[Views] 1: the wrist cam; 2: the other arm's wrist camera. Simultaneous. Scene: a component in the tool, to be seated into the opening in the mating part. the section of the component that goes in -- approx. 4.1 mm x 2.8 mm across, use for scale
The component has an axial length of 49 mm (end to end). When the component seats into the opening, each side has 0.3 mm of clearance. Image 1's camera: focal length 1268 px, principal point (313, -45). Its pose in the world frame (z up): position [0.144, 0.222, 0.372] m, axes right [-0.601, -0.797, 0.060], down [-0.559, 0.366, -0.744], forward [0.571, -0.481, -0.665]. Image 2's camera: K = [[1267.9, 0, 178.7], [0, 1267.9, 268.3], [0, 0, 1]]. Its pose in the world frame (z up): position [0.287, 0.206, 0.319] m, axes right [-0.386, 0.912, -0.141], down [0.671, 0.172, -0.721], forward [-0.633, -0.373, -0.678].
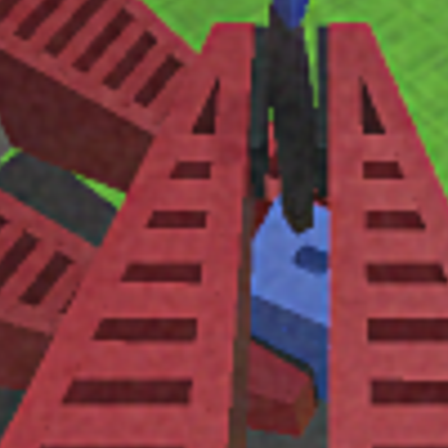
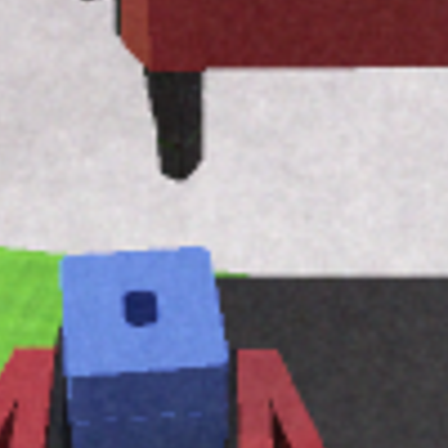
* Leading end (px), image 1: (297, 218)
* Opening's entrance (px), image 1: (312, 259)
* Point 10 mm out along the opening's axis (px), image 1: (312, 220)
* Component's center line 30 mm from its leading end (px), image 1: (289, 53)
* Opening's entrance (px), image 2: (140, 307)
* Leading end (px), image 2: (181, 165)
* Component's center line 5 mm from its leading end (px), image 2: (179, 119)
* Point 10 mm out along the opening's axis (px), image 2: (138, 228)
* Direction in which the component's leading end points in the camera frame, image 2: [0.04, 0.71, 0.71]
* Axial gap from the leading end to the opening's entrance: 16.8 mm
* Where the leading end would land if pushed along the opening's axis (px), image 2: (182, 304)
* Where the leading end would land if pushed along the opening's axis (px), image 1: (299, 285)
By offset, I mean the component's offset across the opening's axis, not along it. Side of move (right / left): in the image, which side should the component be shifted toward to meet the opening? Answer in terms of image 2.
Left
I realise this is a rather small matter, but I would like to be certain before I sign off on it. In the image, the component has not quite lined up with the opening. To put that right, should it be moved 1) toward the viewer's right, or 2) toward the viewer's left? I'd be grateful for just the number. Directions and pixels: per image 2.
2
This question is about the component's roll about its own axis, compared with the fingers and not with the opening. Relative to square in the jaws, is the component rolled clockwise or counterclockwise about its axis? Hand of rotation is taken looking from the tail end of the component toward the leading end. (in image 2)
Counterclockwise
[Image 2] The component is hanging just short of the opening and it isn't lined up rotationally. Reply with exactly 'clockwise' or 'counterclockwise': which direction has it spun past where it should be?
clockwise
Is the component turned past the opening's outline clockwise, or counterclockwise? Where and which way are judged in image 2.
clockwise
